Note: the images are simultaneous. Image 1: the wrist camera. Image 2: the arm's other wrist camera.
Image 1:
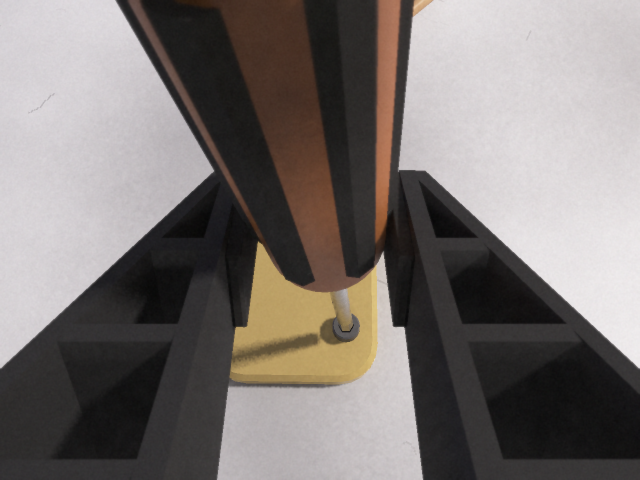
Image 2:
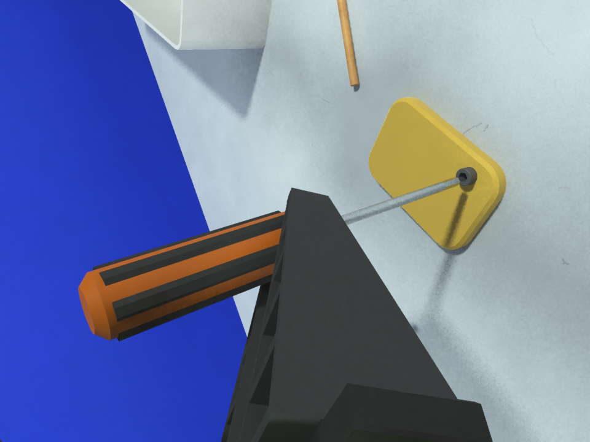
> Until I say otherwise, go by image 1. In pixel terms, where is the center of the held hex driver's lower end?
x=346, y=325
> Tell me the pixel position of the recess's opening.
x=346, y=325
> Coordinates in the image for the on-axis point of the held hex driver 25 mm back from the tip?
x=341, y=306
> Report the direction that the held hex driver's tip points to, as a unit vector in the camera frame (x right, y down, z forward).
[0.08, 0.30, 0.95]
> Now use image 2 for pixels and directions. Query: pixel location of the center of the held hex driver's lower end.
x=456, y=181
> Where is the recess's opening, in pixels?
x=462, y=177
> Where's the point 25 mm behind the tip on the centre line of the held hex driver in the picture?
x=417, y=194
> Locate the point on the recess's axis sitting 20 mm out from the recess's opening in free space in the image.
x=433, y=185
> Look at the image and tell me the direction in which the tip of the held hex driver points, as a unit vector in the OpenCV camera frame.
[0.81, -0.26, 0.53]
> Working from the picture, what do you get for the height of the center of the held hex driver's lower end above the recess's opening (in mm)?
6
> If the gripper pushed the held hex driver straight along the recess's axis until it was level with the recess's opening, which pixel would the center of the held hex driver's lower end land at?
x=464, y=179
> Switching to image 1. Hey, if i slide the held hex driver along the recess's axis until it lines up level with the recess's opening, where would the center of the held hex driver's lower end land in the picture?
x=345, y=329
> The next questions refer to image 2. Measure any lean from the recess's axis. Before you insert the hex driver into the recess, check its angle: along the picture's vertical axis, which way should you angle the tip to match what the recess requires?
Down
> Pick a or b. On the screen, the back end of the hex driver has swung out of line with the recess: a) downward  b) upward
a
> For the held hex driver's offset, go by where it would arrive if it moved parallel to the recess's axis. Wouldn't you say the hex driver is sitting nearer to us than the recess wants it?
Yes
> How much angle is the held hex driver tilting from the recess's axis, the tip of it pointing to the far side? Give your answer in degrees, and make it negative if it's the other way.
-1
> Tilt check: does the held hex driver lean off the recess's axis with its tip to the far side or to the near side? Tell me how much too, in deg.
1° to the near side
